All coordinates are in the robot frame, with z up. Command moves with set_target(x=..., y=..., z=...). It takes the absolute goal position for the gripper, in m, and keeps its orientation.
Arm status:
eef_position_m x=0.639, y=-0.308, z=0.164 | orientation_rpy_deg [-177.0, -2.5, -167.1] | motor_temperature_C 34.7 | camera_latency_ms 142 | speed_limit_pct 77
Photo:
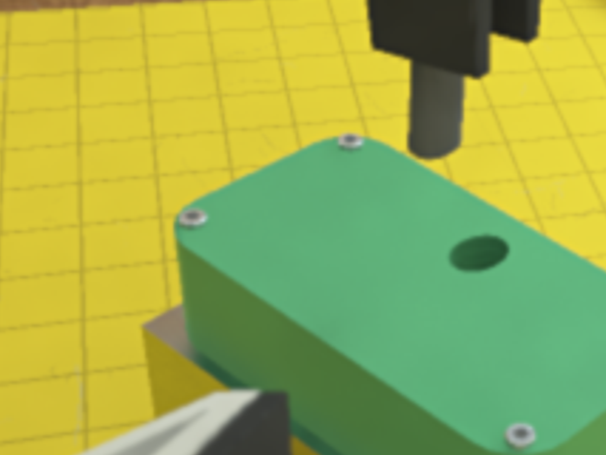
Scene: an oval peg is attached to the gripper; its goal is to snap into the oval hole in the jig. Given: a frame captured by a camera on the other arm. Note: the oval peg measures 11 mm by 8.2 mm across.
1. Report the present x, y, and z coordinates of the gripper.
x=0.639, y=-0.308, z=0.164
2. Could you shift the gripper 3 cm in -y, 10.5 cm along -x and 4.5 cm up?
set_target(x=0.534, y=-0.338, z=0.209)
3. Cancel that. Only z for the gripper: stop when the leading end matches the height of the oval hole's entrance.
set_target(x=0.639, y=-0.308, z=0.134)
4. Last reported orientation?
[-177.0, -2.5, -167.1]
